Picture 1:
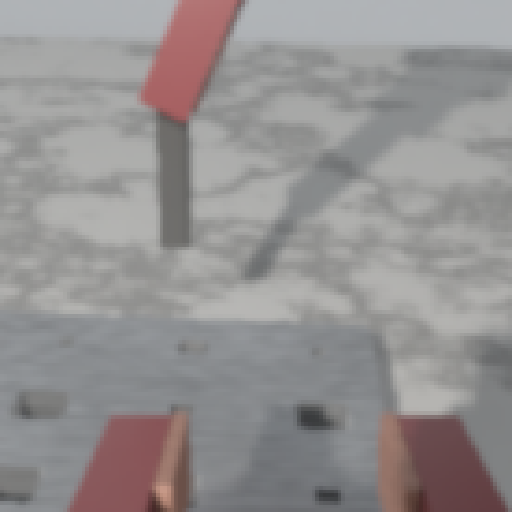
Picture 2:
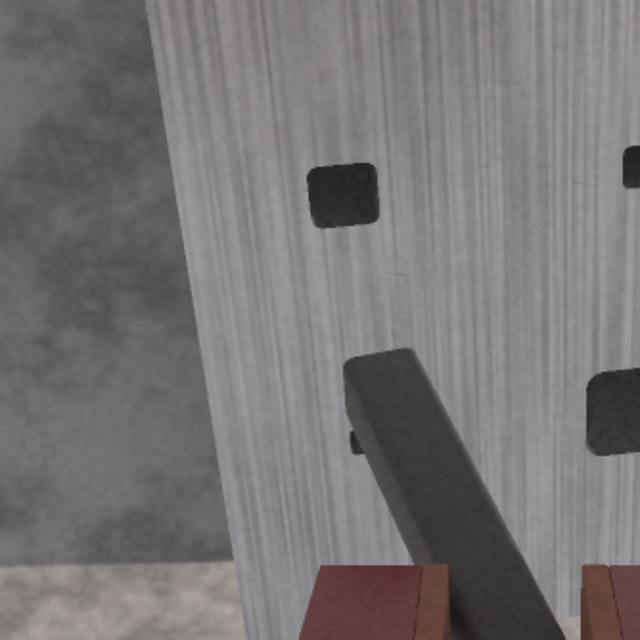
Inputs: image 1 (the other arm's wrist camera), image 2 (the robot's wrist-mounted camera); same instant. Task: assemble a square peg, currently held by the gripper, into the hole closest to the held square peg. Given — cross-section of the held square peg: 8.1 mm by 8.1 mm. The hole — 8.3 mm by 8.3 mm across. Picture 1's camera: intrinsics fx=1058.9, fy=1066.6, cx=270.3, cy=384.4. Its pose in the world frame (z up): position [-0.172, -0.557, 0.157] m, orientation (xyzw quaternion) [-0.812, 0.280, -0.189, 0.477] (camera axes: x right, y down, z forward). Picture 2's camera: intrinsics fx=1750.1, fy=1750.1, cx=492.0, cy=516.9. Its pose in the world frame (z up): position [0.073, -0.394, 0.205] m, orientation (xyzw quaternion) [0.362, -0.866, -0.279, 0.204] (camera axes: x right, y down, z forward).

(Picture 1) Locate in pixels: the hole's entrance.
(192, 346)
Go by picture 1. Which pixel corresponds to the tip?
(176, 241)
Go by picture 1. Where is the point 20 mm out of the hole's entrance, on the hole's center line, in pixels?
(193, 282)
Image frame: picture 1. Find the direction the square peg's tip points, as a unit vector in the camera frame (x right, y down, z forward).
[-0.03, 0.79, 0.61]
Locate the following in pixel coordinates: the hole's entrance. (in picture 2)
(343, 195)
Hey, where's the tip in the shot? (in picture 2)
(381, 383)
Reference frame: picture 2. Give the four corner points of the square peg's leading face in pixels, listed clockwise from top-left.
(342, 359), (416, 345), (418, 407), (346, 421)
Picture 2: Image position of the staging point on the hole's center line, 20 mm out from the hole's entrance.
(359, 285)
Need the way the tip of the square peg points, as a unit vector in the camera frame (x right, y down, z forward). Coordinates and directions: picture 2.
[-0.31, -0.61, 0.73]
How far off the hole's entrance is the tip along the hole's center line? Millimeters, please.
32.4 mm
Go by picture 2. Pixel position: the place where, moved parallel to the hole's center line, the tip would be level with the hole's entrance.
(353, 229)
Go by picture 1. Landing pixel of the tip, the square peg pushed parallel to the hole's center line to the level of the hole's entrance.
(176, 347)
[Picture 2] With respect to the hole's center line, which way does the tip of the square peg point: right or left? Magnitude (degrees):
10° left
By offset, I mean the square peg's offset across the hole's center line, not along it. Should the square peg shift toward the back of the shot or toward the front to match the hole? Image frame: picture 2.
Toward the front
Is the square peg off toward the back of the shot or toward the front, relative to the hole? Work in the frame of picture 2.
Toward the back
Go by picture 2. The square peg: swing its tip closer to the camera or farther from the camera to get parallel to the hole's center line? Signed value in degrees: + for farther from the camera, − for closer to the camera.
1
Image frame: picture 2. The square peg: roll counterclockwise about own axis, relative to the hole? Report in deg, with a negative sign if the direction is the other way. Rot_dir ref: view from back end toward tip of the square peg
-1
